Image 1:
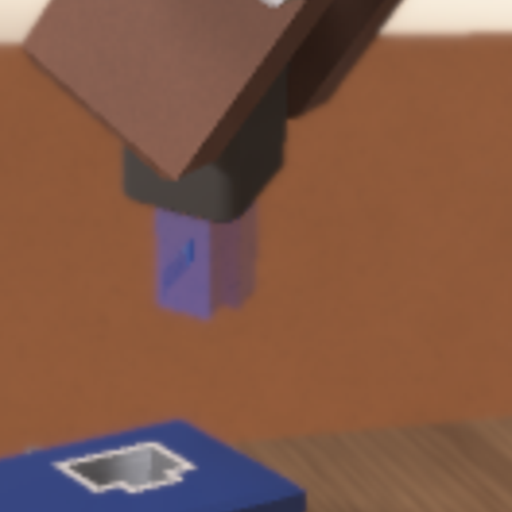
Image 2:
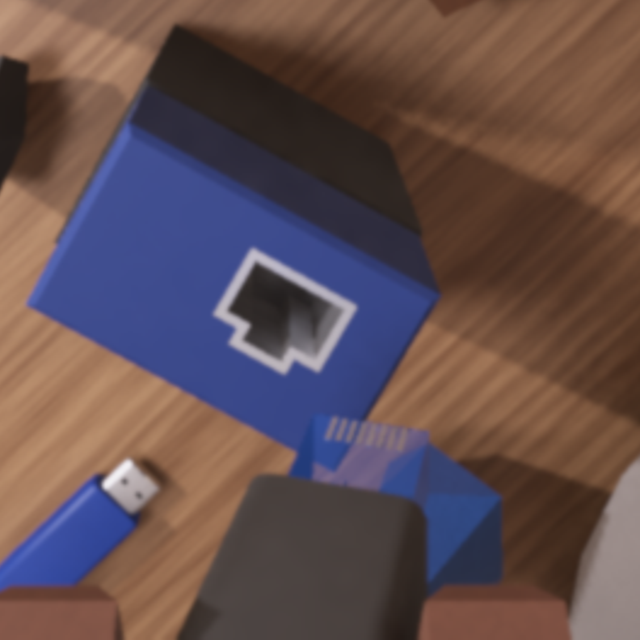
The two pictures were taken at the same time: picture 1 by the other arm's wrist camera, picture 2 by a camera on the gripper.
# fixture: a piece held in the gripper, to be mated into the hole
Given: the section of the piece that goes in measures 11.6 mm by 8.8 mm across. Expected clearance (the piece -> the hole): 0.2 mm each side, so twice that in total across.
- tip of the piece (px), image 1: [204, 288]
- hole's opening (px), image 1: [125, 466]
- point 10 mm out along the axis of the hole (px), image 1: [128, 387]
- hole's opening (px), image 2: [285, 310]
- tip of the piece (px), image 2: [371, 450]
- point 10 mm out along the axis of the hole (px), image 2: [286, 349]
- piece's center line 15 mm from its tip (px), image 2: [337, 555]
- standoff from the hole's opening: 20.9 mm
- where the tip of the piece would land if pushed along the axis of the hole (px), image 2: [355, 354]
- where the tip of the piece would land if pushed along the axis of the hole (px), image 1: [196, 452]
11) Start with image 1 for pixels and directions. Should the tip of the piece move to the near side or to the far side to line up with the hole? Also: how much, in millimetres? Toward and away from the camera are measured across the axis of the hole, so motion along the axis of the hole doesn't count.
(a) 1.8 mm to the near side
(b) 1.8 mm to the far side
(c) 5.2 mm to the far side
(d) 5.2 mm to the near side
d
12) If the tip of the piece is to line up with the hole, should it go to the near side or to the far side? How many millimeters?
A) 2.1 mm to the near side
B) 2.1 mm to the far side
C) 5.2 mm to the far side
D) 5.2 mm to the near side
D
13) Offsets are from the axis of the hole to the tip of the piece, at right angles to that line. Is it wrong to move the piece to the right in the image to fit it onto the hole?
Yes
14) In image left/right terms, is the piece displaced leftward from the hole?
No
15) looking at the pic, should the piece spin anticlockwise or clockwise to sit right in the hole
clockwise
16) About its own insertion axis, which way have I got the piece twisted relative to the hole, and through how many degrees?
Counterclockwise, through 29.6 degrees.
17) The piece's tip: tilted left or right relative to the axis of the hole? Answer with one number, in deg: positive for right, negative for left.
2.4
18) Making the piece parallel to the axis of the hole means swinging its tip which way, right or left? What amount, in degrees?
2.4 degrees left
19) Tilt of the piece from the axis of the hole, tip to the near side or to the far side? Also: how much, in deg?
16.9 degrees to the far side
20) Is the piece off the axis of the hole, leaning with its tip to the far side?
yes
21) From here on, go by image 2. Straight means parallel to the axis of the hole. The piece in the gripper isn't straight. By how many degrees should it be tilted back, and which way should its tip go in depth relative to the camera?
3.4°, tip away from the camera
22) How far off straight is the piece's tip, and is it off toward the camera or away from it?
3.4°, toward the camera
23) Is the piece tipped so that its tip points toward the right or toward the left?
Its tip points toward the right.
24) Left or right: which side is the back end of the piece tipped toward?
Left
